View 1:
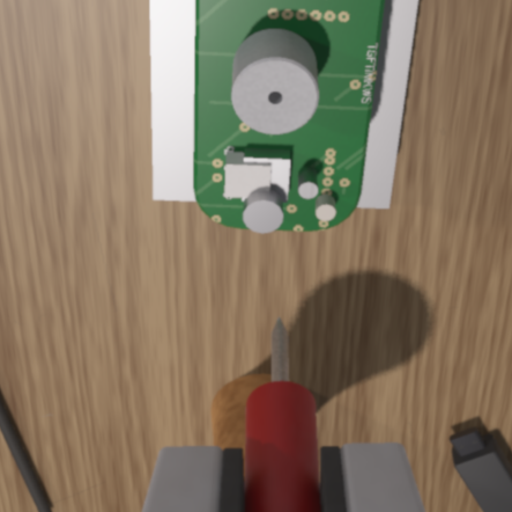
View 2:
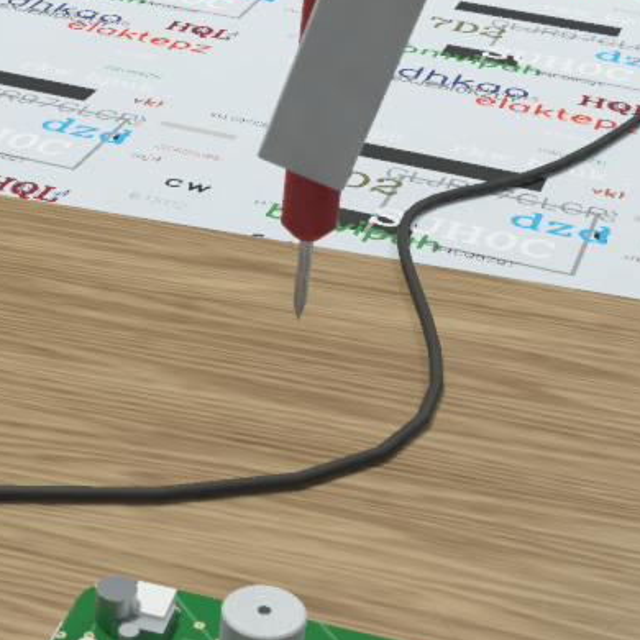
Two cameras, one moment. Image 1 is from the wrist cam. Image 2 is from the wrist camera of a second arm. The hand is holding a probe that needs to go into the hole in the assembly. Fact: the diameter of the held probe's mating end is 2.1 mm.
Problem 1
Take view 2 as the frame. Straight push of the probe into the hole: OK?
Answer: Yes. It's lined up and straight, so push it straight in.
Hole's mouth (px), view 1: (275, 97)
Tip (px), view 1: (279, 317)
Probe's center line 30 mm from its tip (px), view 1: (282, 500)
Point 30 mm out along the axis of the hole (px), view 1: (277, 200)
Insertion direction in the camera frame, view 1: [-0.01, -0.62, 0.79]
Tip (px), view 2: (297, 319)
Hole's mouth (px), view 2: (264, 610)
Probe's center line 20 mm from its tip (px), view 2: (311, 195)
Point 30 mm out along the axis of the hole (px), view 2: (280, 464)
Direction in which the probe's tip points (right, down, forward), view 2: [-0.04, 0.80, 0.60]
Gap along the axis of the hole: 56.3 mm
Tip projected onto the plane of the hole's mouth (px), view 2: (264, 610)
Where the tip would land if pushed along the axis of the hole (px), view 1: (275, 97)
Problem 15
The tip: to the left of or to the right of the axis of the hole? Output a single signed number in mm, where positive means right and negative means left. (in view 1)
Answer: 0.0
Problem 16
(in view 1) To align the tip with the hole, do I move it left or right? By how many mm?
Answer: 0.0 mm
